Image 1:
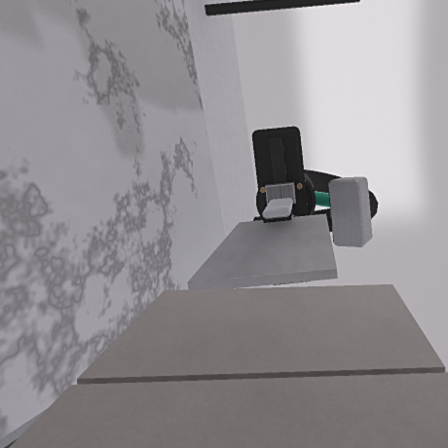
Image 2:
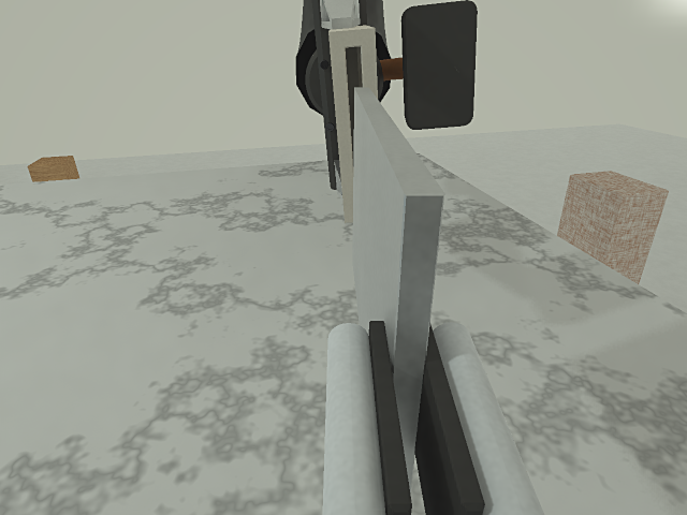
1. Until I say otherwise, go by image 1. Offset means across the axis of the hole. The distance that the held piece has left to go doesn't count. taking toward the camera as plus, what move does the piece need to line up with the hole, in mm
+3.4 mm
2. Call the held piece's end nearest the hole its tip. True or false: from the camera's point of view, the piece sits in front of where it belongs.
False
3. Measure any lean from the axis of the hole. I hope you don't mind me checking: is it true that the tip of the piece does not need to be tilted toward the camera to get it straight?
No
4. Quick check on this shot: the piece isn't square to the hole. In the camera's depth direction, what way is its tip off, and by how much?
Away from the camera, 2°
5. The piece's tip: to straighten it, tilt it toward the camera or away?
Toward, by 2°.
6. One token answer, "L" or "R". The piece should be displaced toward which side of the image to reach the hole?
R
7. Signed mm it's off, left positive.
8.3 mm
